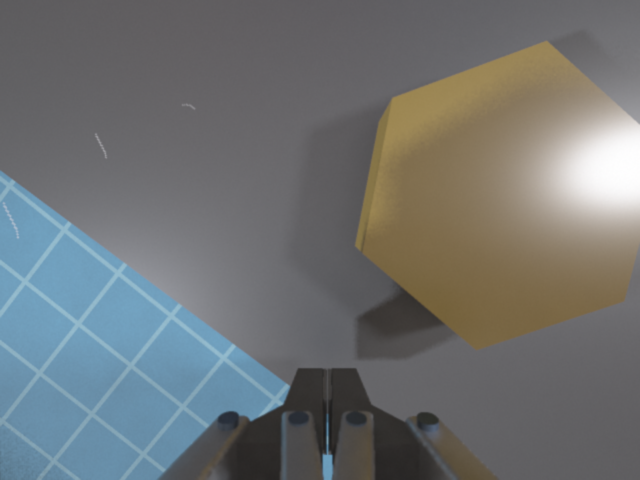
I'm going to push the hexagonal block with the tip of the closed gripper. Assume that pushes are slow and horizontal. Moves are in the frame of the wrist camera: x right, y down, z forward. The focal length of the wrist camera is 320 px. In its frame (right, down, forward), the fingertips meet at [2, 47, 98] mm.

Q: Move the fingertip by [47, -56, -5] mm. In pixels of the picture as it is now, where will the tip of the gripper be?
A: [489, 208]

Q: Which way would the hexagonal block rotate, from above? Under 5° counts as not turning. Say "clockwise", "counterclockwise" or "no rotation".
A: no rotation

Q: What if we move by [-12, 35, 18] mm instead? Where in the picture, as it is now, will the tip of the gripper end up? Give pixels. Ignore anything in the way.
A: [293, 465]

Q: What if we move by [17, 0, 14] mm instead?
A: [374, 373]
